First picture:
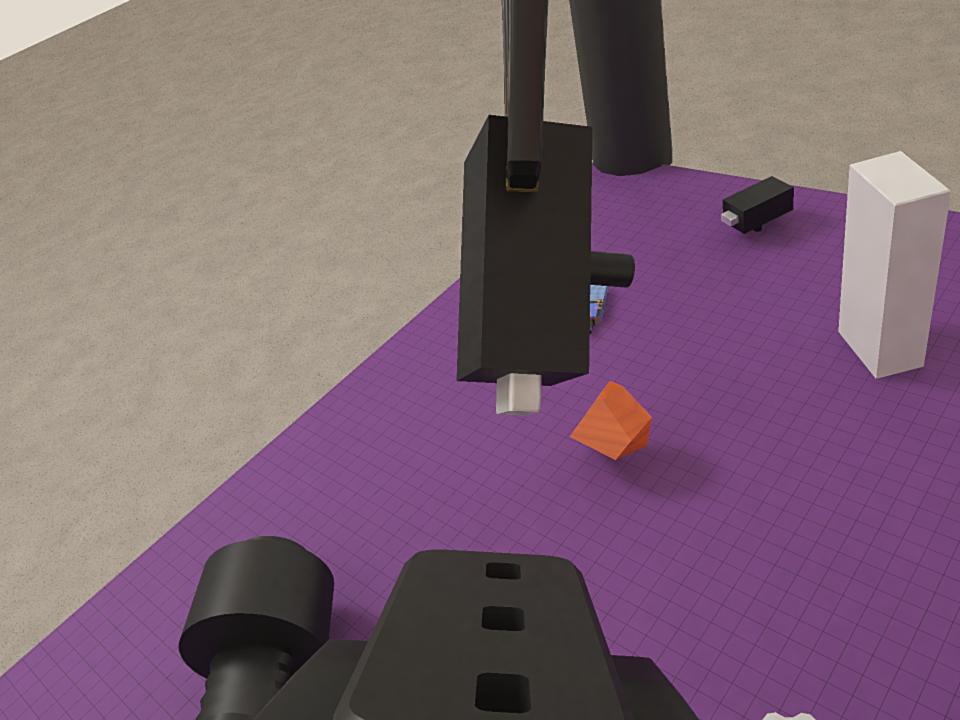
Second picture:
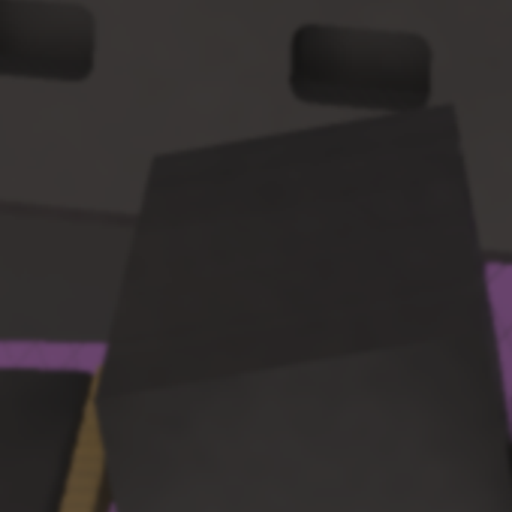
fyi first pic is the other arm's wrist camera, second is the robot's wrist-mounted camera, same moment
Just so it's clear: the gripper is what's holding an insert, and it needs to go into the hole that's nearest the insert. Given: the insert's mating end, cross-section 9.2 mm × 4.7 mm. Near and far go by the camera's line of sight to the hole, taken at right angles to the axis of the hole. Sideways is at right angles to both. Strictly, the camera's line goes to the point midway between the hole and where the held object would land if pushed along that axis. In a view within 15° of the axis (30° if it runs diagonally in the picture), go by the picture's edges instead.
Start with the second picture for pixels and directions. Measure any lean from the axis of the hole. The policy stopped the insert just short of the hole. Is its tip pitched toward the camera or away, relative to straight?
Its tip is pitched away from the camera.

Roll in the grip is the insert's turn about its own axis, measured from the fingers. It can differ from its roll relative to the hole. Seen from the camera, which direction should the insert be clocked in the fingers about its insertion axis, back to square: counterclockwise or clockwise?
clockwise

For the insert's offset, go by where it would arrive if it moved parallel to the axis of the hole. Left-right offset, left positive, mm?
-2.1 mm

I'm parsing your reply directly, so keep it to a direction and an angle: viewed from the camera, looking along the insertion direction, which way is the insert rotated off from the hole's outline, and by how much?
counterclockwise 13°

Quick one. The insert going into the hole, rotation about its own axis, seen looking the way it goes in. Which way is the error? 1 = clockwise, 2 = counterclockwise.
2

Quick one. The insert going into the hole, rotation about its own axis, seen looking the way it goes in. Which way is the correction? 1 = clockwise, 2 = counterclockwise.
1

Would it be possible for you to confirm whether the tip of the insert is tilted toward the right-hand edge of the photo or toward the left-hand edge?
It is tilted toward the left-hand edge.

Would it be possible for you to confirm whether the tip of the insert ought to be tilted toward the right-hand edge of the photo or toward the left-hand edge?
It ought to be tilted toward the right-hand edge.

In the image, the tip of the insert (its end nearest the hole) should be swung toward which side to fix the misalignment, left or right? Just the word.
right
